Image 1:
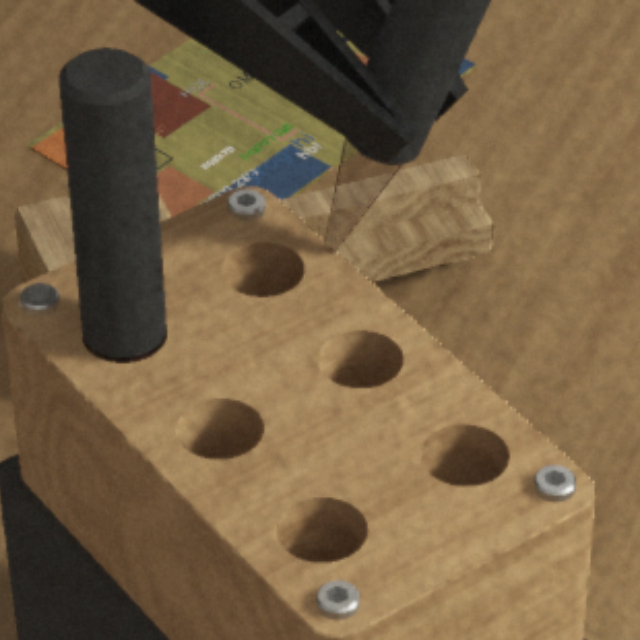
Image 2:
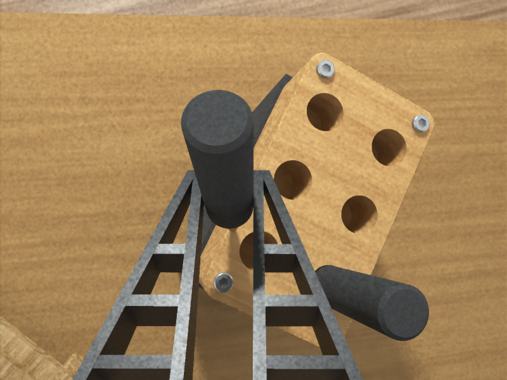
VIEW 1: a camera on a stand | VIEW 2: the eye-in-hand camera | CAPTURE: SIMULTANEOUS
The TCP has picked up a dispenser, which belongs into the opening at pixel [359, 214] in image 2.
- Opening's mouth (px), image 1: [220, 428]

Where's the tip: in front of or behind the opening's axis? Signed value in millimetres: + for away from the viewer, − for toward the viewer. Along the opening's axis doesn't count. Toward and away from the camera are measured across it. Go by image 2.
-40.9
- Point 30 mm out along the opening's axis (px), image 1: [212, 264]
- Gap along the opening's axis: 0.5 mm

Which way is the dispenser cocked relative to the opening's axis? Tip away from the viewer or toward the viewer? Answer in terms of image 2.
Away

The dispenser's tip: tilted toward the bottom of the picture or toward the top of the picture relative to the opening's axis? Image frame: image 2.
Down

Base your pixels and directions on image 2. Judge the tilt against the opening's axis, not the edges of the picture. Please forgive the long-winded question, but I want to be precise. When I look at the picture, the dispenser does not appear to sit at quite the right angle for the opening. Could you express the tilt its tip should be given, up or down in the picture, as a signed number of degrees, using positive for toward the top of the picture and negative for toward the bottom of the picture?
+17°
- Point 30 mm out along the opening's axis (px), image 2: [408, 212]
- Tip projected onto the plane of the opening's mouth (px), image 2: [232, 229]
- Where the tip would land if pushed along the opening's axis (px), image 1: [329, 251]
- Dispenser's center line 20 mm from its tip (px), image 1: [376, 145]
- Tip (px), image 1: [329, 248]
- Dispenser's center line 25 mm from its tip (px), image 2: [229, 201]

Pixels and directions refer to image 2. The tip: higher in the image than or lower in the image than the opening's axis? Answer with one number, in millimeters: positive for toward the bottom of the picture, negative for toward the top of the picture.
+4.4

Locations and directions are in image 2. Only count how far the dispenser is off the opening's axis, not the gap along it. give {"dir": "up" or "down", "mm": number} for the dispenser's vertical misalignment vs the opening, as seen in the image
{"dir": "down", "mm": 4.4}
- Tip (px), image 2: [233, 229]

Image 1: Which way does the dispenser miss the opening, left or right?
right

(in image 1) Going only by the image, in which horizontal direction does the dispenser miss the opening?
Rightward
